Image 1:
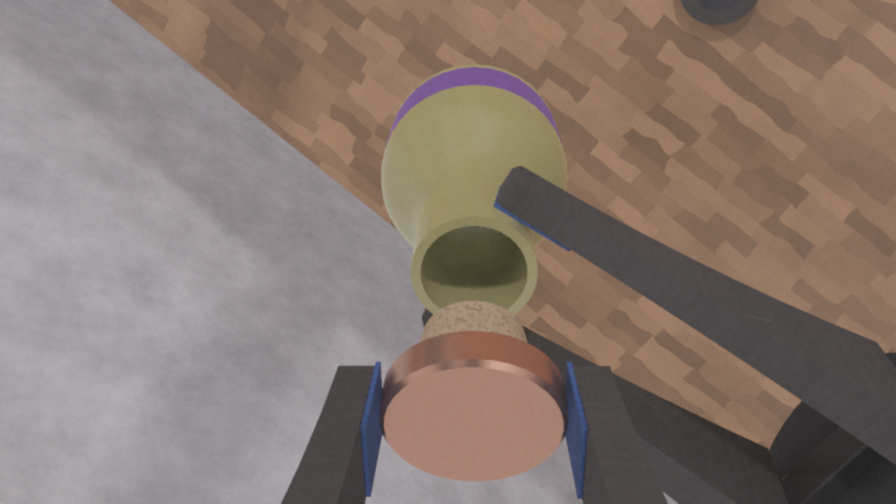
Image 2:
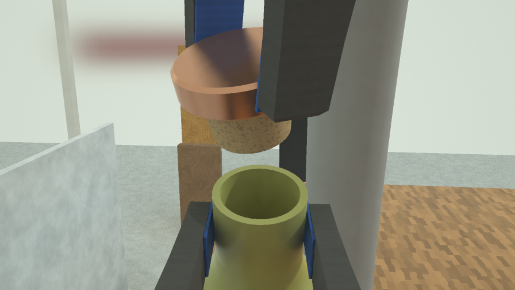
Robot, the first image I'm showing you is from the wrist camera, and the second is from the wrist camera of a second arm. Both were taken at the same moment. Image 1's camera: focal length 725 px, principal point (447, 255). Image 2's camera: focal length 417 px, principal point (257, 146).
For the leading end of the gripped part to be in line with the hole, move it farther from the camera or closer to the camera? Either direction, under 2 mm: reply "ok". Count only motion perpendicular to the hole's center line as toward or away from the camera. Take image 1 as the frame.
closer
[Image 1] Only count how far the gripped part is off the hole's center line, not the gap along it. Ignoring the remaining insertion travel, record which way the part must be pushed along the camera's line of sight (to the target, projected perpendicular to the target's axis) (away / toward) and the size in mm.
Toward, 2.5 mm
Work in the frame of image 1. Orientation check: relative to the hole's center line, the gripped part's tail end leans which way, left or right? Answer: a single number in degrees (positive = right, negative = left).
0
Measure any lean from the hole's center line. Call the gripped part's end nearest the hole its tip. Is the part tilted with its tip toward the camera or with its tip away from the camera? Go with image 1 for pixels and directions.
It's tilted 10° with its tip toward the camera.
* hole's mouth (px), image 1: (473, 274)
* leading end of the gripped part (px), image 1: (473, 338)
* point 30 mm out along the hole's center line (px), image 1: (474, 348)
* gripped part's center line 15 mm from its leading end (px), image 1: (473, 393)
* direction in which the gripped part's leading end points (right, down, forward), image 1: [0.03, -0.62, 0.78]
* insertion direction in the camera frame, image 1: [0.03, -0.47, 0.88]
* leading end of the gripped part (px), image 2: (253, 130)
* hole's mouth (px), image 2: (260, 191)
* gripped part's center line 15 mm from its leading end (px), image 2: (244, 83)
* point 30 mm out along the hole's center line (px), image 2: (261, 106)
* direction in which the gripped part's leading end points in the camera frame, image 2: [0.15, 0.79, 0.60]
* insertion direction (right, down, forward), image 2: [-0.01, 0.85, 0.53]
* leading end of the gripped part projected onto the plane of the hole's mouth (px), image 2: (252, 194)
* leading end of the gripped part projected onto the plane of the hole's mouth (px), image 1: (473, 283)
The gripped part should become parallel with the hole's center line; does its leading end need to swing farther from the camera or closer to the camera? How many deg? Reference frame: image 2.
5 degrees closer
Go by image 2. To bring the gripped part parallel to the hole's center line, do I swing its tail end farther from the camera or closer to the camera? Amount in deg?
5 degrees farther
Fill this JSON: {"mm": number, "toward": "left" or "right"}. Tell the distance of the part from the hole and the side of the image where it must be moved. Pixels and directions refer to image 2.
{"mm": 2.3, "toward": "right"}
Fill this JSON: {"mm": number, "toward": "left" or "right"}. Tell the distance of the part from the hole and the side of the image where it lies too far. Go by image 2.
{"mm": 2.3, "toward": "left"}
